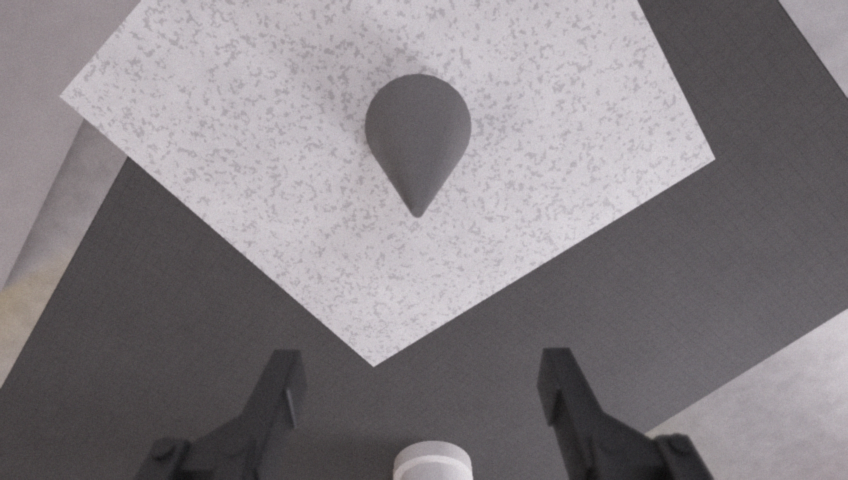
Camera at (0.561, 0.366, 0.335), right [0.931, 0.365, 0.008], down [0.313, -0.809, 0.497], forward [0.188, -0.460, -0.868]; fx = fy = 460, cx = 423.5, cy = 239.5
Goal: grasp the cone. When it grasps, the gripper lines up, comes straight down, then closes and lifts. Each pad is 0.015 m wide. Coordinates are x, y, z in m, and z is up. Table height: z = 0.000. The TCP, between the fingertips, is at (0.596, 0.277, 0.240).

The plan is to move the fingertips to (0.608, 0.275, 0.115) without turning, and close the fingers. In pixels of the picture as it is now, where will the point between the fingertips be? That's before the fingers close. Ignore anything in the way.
(441, 199)

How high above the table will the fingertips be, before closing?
0.115 m

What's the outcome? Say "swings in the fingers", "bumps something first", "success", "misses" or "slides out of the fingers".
success
